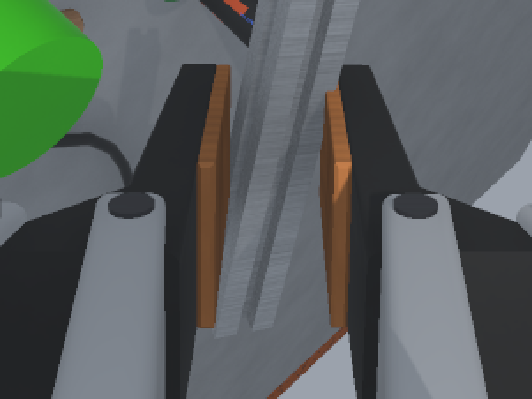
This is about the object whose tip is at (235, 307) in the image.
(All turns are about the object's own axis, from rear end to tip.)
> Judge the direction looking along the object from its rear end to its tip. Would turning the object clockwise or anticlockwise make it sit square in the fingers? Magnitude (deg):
Clockwise, 19°

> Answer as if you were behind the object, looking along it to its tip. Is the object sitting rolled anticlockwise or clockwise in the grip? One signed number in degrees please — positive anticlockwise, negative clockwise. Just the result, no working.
19

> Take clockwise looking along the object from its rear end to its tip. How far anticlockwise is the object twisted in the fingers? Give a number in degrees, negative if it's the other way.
19

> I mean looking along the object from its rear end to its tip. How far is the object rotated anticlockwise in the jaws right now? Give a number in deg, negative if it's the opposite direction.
19
